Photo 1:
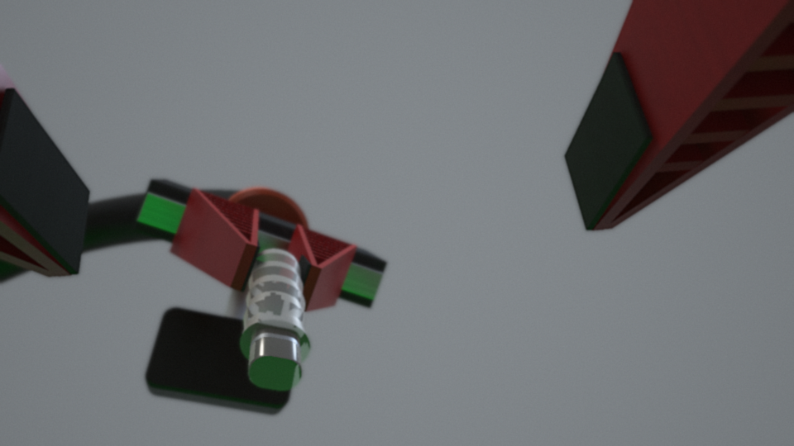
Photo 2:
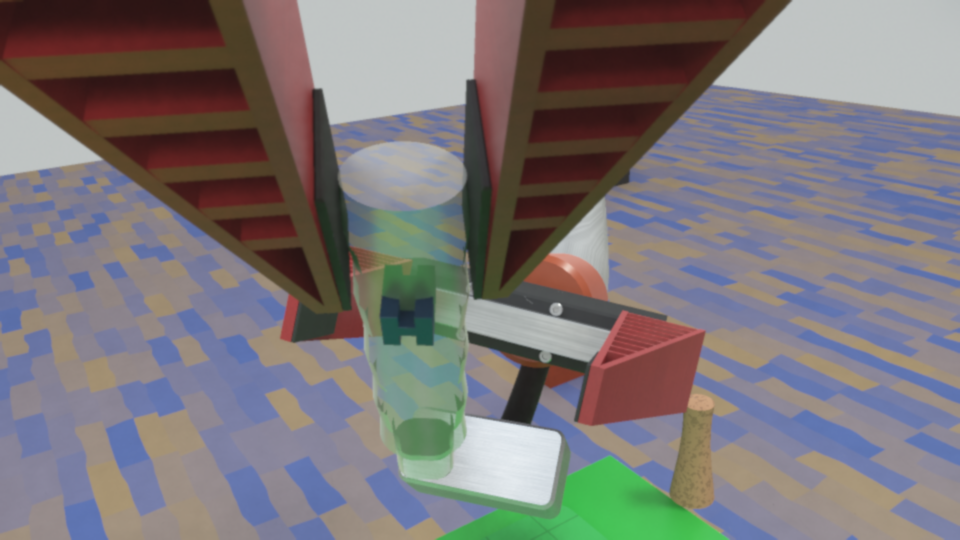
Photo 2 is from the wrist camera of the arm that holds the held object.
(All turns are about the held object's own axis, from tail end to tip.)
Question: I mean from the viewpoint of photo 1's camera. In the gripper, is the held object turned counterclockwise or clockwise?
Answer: counterclockwise
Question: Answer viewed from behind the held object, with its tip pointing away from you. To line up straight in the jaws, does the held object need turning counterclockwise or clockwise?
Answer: counterclockwise
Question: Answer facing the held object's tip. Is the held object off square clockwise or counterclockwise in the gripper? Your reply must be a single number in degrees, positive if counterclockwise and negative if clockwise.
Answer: 7.1
